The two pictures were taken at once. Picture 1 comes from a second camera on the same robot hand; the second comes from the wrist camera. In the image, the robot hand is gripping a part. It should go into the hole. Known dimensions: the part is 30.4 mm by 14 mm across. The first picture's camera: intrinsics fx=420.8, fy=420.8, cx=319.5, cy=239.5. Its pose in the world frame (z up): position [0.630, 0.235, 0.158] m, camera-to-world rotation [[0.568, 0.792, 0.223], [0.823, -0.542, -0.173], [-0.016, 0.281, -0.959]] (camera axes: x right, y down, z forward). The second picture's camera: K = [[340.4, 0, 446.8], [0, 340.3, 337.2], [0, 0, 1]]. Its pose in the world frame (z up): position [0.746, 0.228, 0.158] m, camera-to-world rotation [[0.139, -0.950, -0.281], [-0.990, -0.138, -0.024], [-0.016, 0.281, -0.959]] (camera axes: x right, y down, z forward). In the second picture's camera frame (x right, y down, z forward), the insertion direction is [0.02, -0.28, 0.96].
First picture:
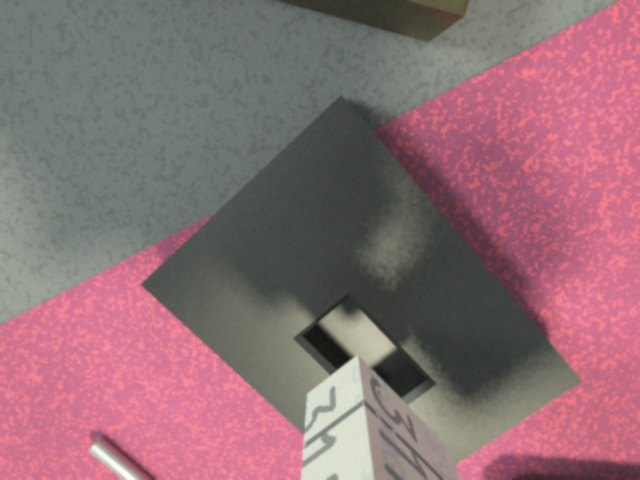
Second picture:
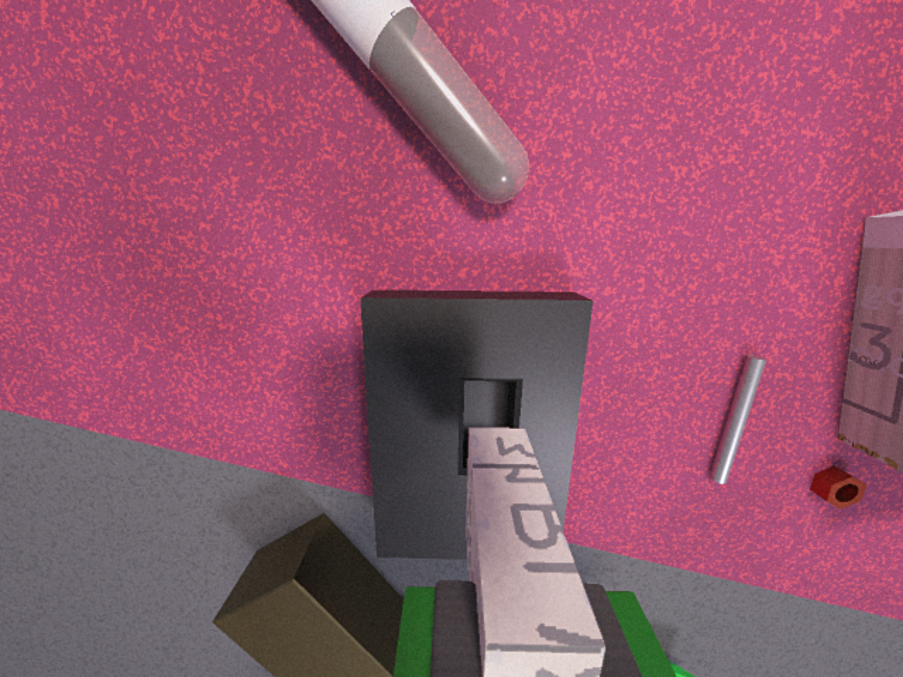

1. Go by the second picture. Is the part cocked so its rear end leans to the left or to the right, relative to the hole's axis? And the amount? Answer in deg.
0°
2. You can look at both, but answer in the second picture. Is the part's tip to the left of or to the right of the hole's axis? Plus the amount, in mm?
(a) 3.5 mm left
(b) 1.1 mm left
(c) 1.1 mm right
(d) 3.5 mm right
b
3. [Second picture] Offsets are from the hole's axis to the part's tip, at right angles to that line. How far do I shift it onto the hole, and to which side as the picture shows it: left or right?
1.1 mm to the right
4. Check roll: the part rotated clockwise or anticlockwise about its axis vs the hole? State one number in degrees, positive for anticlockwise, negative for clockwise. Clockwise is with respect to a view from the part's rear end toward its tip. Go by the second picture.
0
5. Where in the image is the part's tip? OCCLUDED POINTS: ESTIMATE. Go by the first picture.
[379, 420]
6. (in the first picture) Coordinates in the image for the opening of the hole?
[365, 361]
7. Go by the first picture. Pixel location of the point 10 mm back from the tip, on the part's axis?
[385, 457]
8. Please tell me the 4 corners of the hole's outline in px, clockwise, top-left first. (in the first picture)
[301, 338], [348, 300], [428, 383], [381, 417]
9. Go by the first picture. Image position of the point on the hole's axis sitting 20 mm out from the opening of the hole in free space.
[373, 411]
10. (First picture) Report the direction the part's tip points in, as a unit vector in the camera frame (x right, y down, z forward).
[0.02, -0.28, 0.96]
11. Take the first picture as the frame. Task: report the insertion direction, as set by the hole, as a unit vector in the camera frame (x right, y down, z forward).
[0.02, -0.28, 0.96]
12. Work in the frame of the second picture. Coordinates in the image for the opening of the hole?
[488, 429]
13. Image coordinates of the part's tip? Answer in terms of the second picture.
[493, 478]
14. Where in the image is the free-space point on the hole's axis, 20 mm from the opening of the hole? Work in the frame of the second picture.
[496, 468]
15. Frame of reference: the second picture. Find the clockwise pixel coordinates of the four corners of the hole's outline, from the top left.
[464, 382], [517, 383], [511, 472], [462, 471]
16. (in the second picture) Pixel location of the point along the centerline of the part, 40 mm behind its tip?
[523, 660]
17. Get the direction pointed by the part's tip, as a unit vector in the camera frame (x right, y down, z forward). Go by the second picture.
[0.02, -0.28, 0.96]
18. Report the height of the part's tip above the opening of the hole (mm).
24.0 mm
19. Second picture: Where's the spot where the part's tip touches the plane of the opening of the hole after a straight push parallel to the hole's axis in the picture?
[485, 429]
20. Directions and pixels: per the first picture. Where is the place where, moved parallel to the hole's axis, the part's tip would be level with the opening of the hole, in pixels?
[368, 359]
